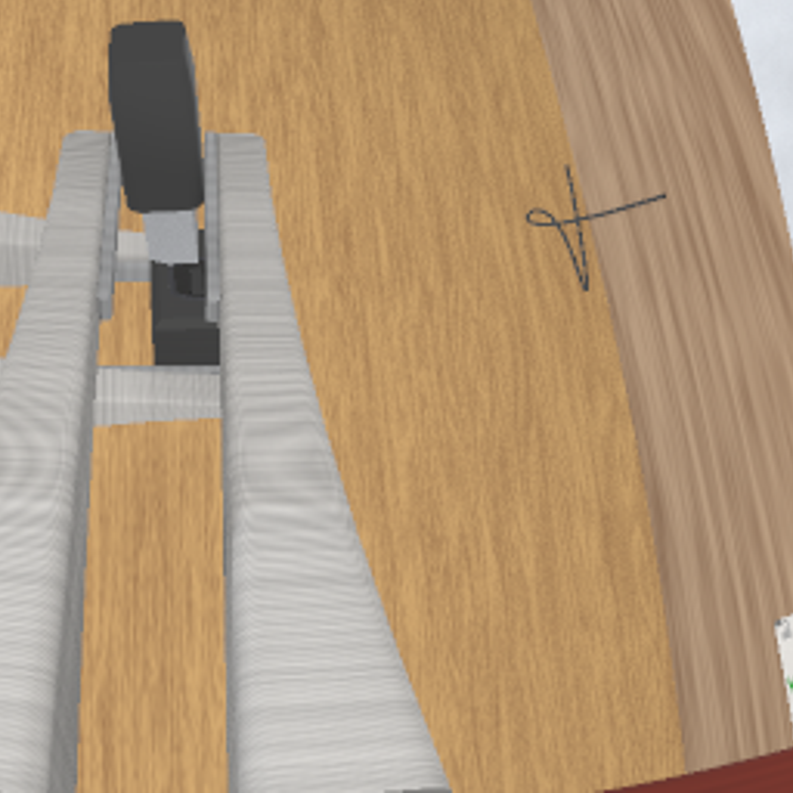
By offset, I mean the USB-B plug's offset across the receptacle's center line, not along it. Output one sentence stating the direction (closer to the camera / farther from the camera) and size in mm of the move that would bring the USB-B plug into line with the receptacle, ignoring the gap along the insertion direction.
Move it 14.3 mm farther from the camera.

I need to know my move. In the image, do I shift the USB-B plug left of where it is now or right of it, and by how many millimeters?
Right of it, 3.8 mm

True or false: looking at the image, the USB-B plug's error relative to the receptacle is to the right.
False

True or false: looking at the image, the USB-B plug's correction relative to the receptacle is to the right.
True

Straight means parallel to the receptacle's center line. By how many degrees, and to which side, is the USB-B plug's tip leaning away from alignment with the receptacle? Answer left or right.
5 degrees, right
